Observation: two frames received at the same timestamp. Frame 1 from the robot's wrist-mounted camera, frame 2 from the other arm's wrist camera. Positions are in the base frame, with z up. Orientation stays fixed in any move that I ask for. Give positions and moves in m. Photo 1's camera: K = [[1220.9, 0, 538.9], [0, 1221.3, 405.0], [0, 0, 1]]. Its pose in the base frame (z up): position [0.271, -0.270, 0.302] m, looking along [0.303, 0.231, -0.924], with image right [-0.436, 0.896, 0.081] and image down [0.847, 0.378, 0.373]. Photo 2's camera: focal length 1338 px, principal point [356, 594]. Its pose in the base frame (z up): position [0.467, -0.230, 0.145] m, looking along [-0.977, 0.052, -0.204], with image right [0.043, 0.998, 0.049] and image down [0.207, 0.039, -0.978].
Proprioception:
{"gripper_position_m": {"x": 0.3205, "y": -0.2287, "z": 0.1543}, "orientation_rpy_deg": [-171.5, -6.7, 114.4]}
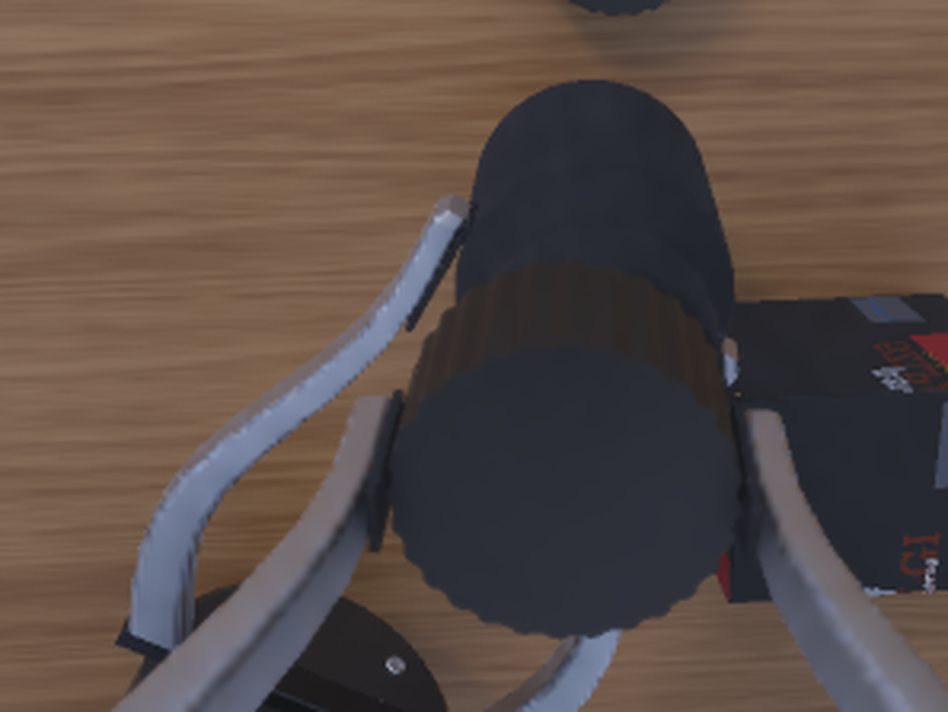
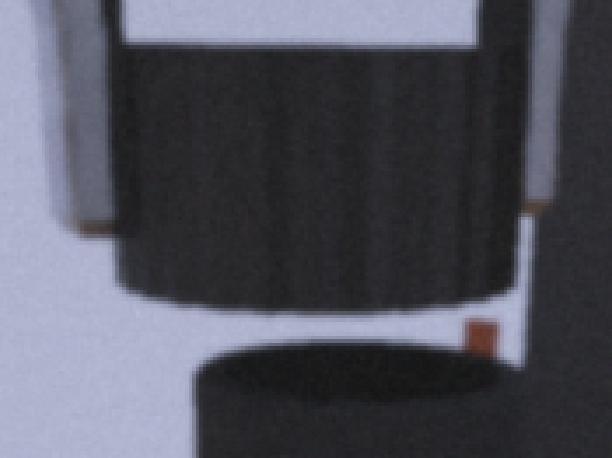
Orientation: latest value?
[-171.5, -6.7, 114.4]

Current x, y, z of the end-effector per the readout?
{"x": 0.3205, "y": -0.2287, "z": 0.1543}
